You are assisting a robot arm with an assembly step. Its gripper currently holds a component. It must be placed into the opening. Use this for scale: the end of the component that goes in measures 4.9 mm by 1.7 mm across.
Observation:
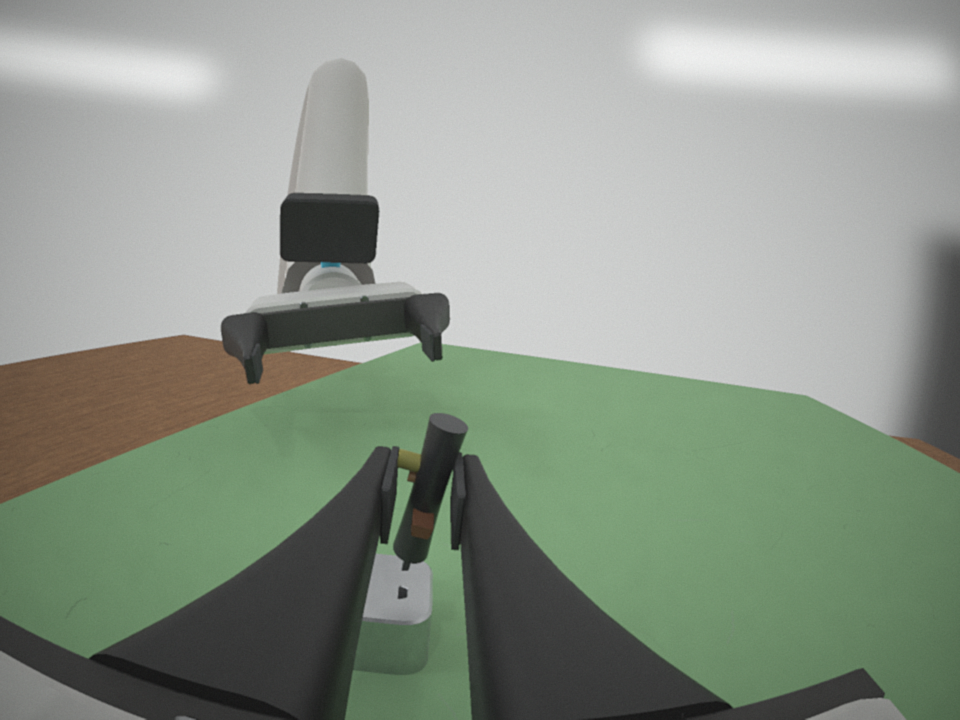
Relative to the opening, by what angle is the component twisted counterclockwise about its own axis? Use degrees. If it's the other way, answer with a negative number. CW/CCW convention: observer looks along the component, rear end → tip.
0
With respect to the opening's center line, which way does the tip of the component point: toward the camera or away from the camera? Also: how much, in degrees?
1 deg away
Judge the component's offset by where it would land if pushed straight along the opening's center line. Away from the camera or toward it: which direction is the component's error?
Toward the camera.
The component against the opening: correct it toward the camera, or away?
away
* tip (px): (405, 566)
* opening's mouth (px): (402, 592)
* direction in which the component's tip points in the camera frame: [-0.29, 0.94, 0.16]
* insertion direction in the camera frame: [-0.11, 0.98, 0.16]
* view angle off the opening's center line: 53 deg
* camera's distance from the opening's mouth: 12.1 cm
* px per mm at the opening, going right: 4.2
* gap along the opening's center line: 8.8 mm
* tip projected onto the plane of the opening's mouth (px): (403, 595)
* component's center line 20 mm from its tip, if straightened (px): (410, 489)
